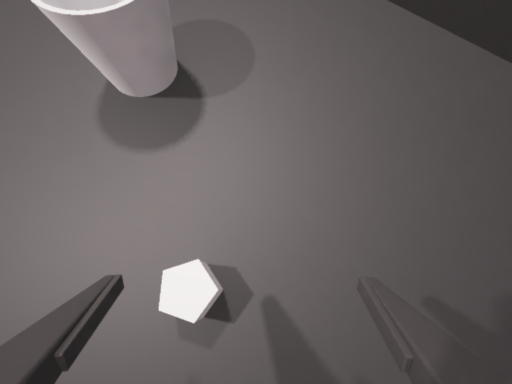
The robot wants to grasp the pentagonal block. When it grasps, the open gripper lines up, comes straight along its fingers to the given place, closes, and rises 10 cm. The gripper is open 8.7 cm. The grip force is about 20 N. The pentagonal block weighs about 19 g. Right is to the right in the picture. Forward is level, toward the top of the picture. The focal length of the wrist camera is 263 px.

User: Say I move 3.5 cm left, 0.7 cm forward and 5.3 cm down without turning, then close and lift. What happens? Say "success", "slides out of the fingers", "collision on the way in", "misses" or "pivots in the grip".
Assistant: slides out of the fingers
